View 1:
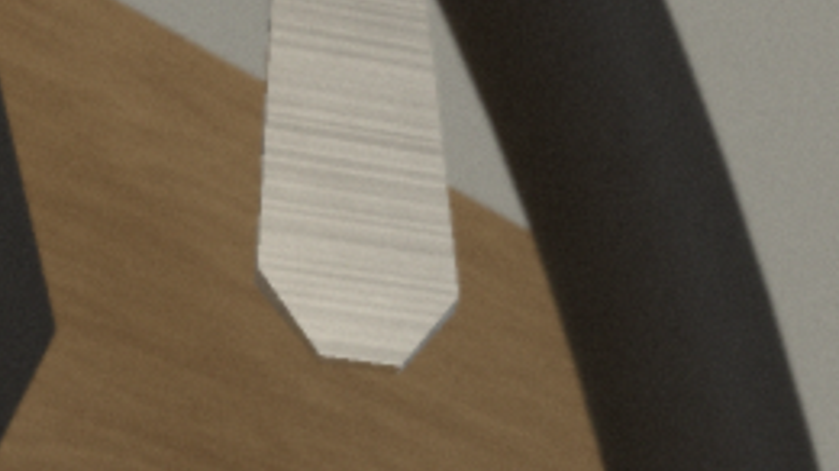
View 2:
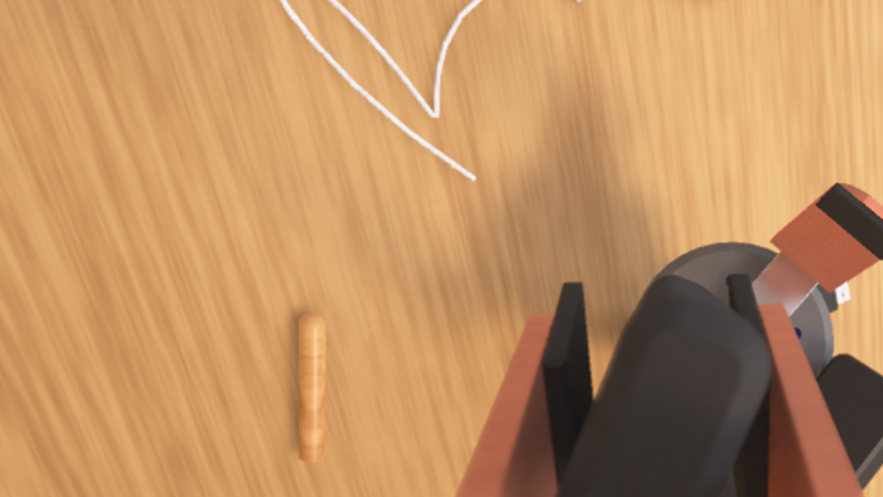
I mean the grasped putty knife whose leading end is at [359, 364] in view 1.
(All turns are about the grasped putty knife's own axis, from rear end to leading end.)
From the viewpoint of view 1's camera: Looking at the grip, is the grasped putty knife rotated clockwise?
no
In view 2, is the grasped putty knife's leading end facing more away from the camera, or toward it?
away
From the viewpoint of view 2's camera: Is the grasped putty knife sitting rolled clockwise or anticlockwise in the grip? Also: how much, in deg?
clockwise, 25°
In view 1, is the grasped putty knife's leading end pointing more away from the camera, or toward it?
toward
